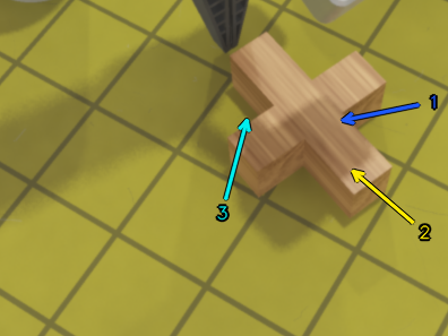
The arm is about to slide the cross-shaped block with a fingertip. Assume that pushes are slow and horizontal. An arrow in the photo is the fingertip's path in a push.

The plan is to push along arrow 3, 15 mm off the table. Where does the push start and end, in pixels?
From (225, 198) to (246, 120)

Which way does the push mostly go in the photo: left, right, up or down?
up

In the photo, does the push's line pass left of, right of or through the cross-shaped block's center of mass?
Left of it

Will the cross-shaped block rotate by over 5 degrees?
Yes.
